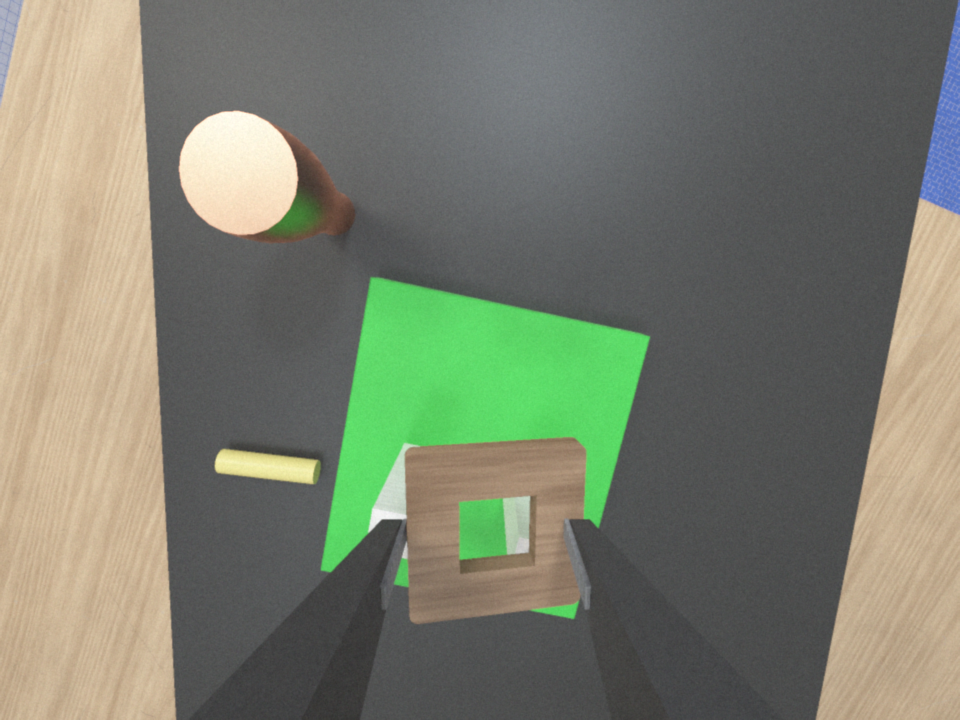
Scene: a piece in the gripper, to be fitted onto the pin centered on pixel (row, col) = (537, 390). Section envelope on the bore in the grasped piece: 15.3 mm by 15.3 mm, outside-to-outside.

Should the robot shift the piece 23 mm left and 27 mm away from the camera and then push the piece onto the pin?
Not yet. Tilt the piece's tail end 11° left, pivoting on its leading end. Roll it 12° clockwise, as seen from its tail end. Then make that move, and push it straight on.
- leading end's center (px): [493, 522]
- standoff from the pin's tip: 34 mm
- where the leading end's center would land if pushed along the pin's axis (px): [491, 462]
